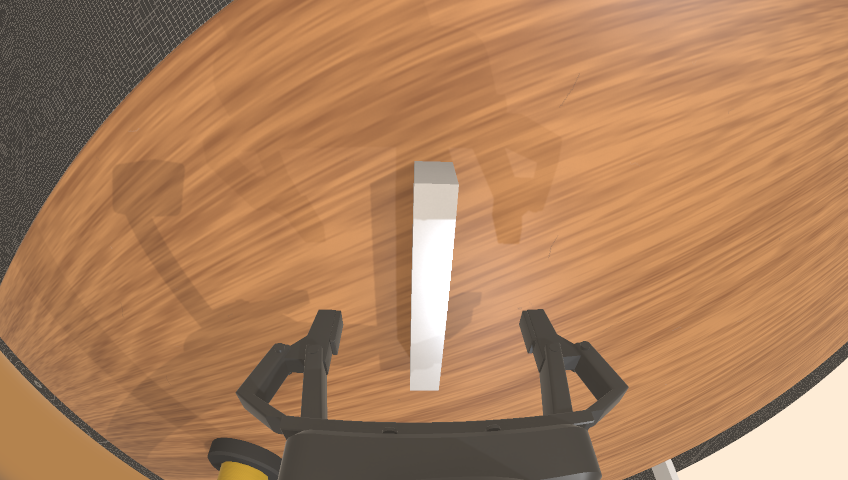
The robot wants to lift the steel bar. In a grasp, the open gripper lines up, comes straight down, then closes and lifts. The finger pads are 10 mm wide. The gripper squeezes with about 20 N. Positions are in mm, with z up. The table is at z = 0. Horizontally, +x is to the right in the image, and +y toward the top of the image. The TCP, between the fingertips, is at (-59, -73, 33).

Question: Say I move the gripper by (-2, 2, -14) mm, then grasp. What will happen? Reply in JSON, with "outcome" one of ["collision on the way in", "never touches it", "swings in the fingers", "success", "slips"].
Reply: {"outcome": "success"}

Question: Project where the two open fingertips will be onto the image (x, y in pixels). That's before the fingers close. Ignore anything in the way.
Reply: (343, 294) and (512, 295)

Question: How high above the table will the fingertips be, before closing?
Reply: 18 mm
